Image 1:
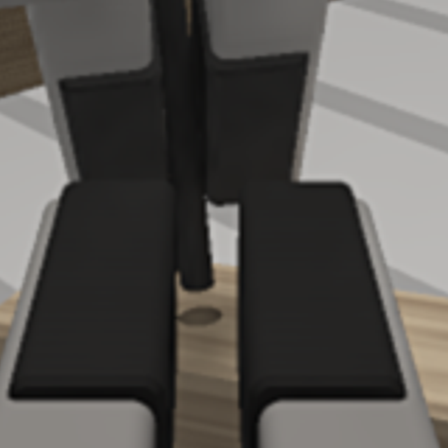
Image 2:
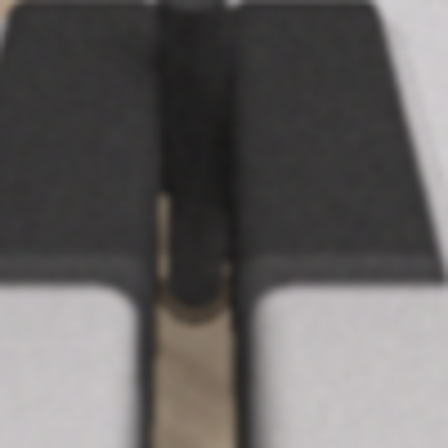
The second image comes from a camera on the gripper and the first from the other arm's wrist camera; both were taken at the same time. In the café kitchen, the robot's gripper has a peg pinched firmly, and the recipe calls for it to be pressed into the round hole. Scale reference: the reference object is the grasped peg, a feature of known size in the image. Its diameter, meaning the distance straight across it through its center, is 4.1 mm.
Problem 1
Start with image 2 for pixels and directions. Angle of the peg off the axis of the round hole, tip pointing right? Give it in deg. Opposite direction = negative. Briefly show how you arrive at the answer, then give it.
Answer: Tip at x=195, y=281
30 mm back along its center line: x=193, y=61
If it were straight, that would be at x=195, y=59
The difference has a component of 1.8 px left
At about 17.78 px/mm, that's 1.8 / 17.78 = 0.1 mm
Its back end leans asin(0.1 / 30) = 0° that way
Final answer: 0
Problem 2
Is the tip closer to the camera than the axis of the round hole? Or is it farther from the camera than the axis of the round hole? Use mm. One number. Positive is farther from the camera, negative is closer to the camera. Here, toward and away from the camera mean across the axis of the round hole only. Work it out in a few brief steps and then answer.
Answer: Image 2: tip at x=195, y=281, round hole at x=195, y=292
Image 1: tip at x=197, y=284, round hole at x=200, y=316
Let g be the gap along the axis, d the offset away from image 2's camera, and s the offset to the right in image 2
s ≈ 0.0 mm
In image 2 it looks 0.7 mm out along the axis: 0.41 g + 0.91 d = 0.7
In image 1 it looks 3.7 mm out along the axis: 0.89 g + 0.45 d + 0.01 s = 3.7
Solving: g = 4.9 mm, d = -1.4 mm
Final answer: -1.4
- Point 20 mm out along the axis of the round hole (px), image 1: x=183, y=158
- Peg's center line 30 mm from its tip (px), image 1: x=171, y=37
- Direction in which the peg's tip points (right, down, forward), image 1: [0.09, 0.92, 0.39]
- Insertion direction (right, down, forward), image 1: [0.09, 0.92, 0.38]
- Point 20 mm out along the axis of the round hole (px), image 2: x=194, y=159
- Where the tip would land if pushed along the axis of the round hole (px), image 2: x=195, y=310
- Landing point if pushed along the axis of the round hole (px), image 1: x=201, y=321
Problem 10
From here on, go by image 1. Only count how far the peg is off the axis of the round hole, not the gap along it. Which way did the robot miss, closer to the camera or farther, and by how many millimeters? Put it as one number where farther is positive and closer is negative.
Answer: -1.4 mm
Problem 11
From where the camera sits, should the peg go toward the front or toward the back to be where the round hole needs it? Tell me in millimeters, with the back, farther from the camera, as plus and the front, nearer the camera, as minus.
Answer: +1.4 mm
